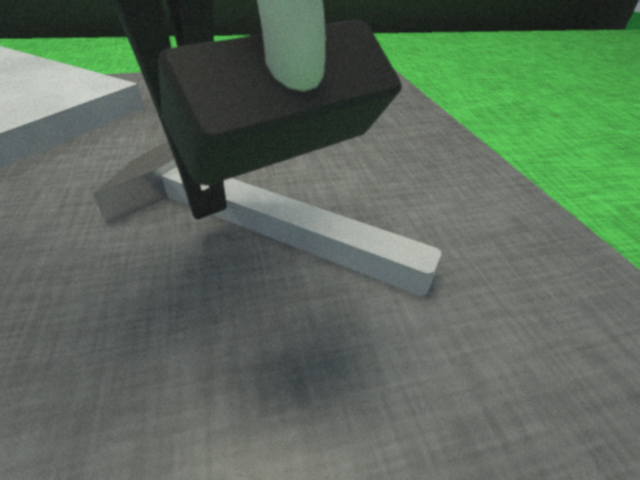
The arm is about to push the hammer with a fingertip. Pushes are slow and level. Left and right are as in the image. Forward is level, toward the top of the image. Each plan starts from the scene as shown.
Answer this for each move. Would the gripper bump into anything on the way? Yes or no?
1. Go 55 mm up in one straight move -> No
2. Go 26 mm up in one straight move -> No
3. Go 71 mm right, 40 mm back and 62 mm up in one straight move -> No
